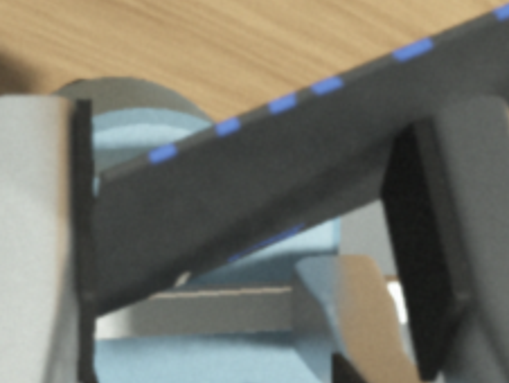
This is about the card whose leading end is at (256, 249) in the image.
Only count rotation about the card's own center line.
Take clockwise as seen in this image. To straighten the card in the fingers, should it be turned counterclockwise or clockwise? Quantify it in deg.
Clockwise, 23°
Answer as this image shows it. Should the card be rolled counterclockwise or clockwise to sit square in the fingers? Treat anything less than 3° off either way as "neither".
Clockwise
